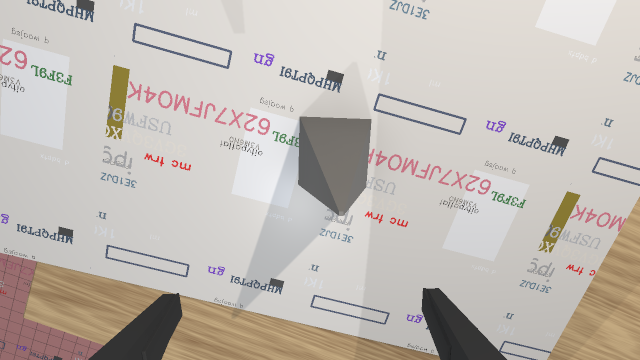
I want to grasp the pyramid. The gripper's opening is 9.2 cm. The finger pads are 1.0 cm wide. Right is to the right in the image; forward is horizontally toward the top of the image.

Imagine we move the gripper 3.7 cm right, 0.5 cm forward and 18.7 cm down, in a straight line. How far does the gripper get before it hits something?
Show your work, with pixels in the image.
Path of the gripper's tip: (301, 301) to (357, 158)
Height above the table: 18.4 cm to -0.3 cm
After 16.5 cm, the body of the gripper hits the pyramid at (343, 215).
Answer: About 16.5 cm

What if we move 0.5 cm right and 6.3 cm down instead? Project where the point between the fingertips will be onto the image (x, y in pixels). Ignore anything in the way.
(315, 230)

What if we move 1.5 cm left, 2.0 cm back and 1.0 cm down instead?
(266, 326)

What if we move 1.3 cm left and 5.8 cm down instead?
(280, 234)

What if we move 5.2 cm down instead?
(306, 239)
